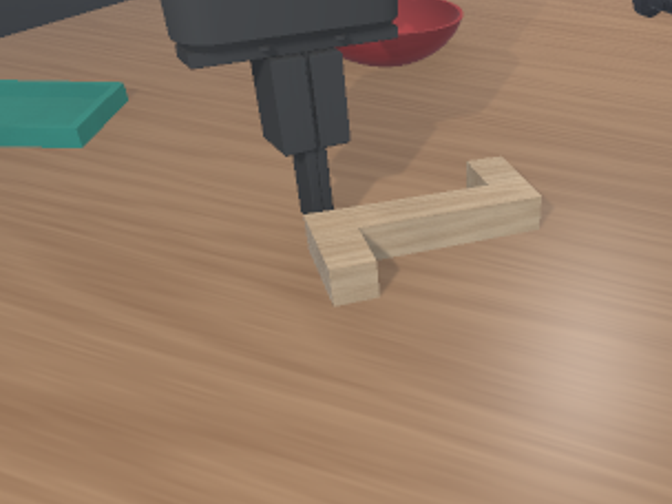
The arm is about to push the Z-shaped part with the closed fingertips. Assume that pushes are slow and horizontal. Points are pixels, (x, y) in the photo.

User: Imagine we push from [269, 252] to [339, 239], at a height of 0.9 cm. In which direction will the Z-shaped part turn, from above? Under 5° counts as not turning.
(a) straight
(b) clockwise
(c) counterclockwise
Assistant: a
